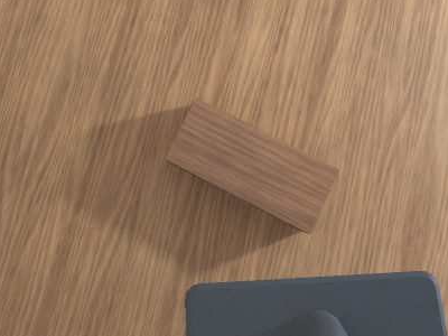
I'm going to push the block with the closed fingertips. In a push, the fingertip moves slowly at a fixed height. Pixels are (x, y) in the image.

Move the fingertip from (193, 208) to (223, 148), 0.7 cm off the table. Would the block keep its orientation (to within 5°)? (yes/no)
no
